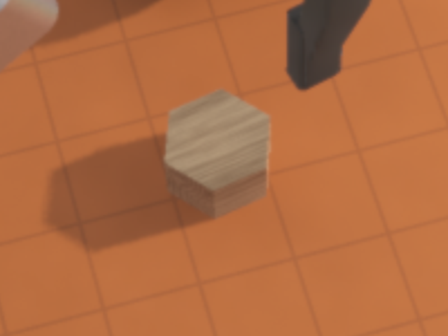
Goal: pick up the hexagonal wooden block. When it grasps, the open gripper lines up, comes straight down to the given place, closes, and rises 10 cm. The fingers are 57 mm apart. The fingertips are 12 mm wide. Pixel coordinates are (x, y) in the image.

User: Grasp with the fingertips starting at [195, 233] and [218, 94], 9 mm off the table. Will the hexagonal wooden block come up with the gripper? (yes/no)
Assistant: yes
